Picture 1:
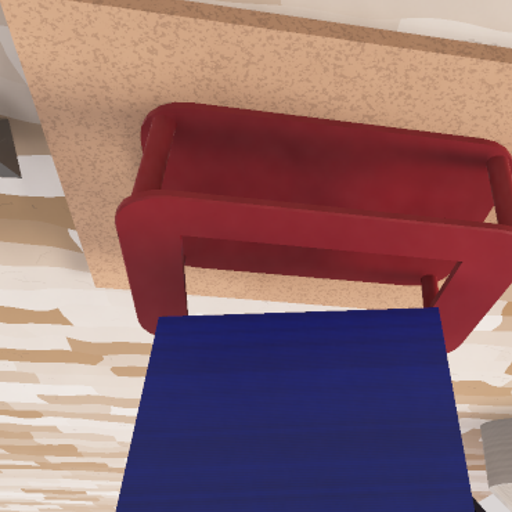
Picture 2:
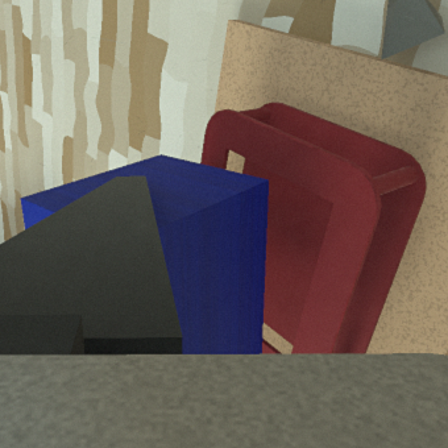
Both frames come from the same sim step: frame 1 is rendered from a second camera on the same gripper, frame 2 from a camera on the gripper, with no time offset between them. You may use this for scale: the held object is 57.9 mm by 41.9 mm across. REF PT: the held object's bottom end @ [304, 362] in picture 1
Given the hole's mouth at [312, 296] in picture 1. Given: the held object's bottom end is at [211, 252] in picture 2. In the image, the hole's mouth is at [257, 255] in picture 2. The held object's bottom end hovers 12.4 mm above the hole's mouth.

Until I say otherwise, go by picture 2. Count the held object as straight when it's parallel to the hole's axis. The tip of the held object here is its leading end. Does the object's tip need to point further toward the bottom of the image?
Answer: Yes
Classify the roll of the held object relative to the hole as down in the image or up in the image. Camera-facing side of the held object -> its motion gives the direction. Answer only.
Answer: up
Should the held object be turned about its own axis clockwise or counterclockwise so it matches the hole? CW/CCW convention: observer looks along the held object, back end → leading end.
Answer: clockwise
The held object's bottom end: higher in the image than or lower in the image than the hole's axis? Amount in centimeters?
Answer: higher, 0.63 cm
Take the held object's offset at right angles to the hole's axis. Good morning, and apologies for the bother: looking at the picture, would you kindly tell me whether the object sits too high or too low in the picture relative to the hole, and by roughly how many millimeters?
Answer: Too high, by 6.3 mm
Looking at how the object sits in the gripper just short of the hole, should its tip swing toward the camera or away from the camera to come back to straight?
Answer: Its tip should swing 5.0° toward the camera.
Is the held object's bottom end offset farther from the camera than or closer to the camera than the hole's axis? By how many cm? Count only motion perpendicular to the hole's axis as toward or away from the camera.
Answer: farther, 0.61 cm
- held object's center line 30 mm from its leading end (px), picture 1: [302, 503]
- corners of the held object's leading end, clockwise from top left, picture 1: [158, 316], [438, 306], [421, 398], [195, 407]
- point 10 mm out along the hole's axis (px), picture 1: [311, 337]
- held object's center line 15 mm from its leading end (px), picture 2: [179, 269]
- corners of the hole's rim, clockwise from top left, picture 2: [225, 148], [333, 203], [288, 363], [202, 293]
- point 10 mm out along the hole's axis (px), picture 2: [235, 264]
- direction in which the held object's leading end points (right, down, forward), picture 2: [0.69, -0.29, 0.66]
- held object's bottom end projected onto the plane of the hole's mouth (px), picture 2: [238, 242]
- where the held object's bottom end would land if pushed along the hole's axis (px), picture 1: [306, 312]
